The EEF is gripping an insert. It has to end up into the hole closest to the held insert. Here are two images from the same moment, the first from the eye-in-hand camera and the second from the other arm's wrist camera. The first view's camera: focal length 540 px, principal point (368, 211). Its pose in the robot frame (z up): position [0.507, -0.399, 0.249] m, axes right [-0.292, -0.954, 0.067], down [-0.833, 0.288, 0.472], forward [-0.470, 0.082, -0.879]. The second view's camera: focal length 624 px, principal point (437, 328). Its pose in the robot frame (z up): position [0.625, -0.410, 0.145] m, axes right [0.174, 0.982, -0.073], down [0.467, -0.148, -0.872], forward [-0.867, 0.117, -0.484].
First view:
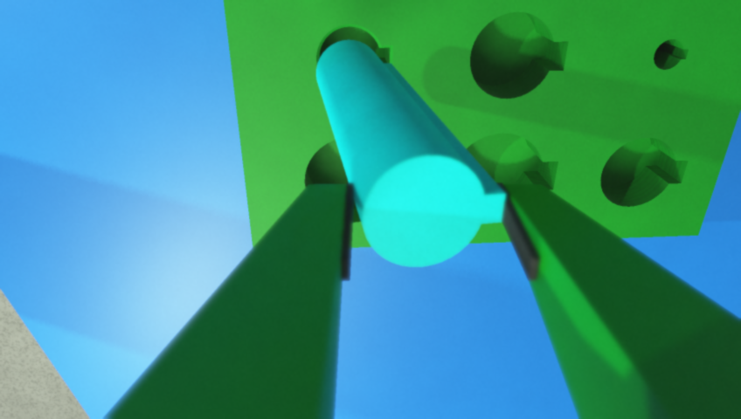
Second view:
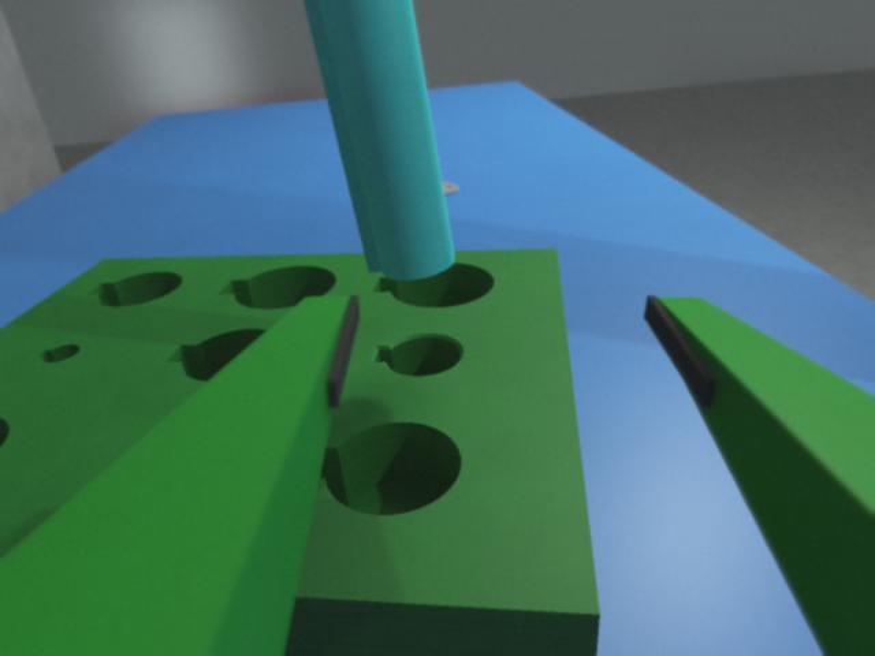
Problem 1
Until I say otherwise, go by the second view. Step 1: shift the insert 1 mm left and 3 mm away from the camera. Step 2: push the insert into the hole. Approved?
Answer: Not yet. Tilt the insert's tail end 5° right, pivoting on its tip. Then make that move, and push it straight in.
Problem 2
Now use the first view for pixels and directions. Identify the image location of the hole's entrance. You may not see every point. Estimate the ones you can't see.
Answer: (350, 59)
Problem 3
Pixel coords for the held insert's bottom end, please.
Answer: (348, 73)
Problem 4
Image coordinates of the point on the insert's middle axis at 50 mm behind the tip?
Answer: (376, 124)
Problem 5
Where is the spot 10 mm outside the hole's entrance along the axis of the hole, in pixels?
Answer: (351, 65)
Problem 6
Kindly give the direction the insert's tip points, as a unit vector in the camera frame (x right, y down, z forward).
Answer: [-0.16, -0.47, 0.87]
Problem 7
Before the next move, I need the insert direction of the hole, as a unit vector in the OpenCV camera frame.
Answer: [-0.07, -0.47, 0.88]
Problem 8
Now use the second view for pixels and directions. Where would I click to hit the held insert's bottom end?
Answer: (418, 264)
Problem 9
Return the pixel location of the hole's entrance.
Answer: (423, 353)
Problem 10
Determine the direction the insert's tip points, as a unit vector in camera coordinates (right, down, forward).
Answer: [0.17, 0.87, 0.47]
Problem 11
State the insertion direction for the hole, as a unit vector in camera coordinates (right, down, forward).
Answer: [0.07, 0.87, 0.48]
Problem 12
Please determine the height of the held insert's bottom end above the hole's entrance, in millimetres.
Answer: 31 mm
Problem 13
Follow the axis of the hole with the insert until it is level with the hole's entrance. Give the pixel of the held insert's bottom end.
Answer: (427, 357)
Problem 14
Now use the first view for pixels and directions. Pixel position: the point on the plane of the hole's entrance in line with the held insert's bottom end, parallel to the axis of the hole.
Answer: (345, 52)
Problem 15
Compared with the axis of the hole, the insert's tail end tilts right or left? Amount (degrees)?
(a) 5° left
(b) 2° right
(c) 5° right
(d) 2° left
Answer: c
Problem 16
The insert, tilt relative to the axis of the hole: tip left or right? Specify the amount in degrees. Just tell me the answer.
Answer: Left, 5°
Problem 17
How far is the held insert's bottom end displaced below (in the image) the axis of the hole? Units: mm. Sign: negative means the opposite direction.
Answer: -2
